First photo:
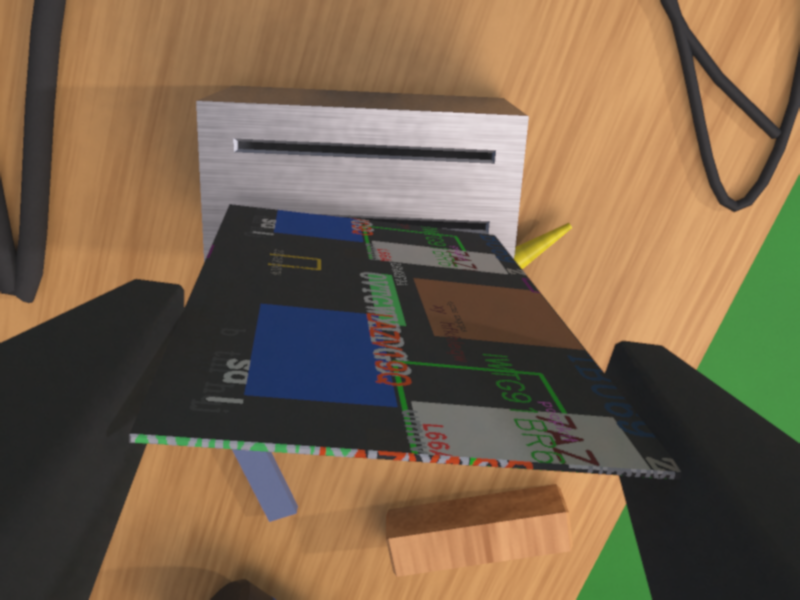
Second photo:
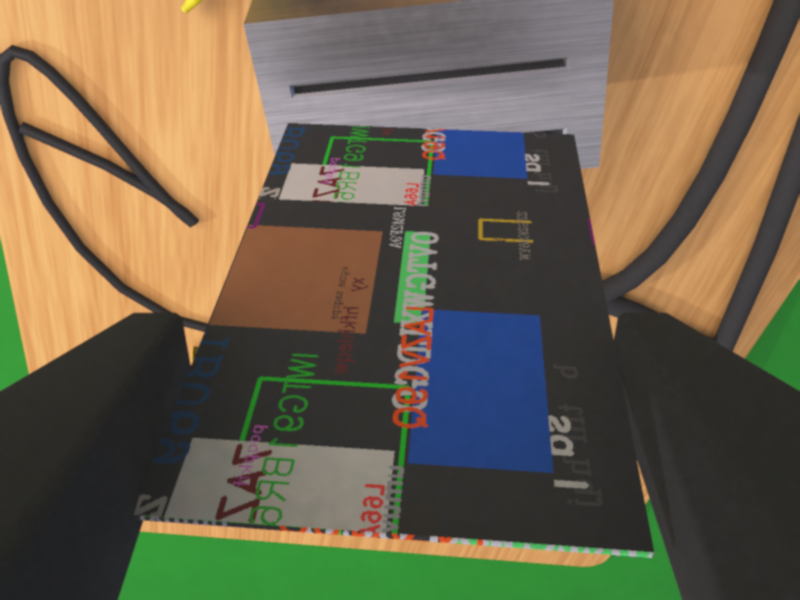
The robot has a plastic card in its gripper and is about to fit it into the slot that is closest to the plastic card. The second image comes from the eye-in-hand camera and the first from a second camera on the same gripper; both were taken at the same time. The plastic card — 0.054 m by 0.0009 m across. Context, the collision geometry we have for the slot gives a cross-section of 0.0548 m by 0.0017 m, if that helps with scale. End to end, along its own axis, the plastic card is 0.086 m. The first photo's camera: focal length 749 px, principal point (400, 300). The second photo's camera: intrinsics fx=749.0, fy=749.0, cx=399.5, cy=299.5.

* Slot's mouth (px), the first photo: (363, 222)
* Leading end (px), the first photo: (365, 221)
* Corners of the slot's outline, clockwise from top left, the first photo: (241, 213), (483, 223), (483, 231), (242, 220)
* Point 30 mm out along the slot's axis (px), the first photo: (357, 264)
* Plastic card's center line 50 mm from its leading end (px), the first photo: (387, 316)
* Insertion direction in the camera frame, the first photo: [-0.01, -0.35, 0.94]
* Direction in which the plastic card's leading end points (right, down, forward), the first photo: [-0.11, -0.36, 0.93]
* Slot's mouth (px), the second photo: (429, 78)
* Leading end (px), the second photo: (429, 130)
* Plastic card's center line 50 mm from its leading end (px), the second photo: (411, 305)
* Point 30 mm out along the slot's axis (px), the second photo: (437, 154)
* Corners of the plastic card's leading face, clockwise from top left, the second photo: (295, 122), (566, 133), (565, 137), (295, 126)
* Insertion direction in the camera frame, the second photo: [-0.02, -0.66, 0.75]
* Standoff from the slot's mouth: 14.1 mm
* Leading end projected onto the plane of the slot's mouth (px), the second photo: (426, 96)
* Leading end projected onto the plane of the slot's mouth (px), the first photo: (367, 205)

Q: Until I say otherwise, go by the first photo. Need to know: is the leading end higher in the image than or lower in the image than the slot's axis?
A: Higher

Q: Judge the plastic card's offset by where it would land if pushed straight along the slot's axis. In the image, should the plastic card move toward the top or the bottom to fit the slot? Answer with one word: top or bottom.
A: bottom

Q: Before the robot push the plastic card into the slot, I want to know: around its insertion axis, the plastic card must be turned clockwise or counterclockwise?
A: Counterclockwise

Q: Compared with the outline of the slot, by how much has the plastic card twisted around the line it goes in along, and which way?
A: Clockwise, 6°.

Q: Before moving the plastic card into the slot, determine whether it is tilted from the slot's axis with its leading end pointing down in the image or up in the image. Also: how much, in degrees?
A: Up, 1°

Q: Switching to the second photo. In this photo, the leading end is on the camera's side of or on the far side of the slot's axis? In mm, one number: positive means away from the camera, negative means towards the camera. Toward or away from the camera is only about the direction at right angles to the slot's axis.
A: 3.9

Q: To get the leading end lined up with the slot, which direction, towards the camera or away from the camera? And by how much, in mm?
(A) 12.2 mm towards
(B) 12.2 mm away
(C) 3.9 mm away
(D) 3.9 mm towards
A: D
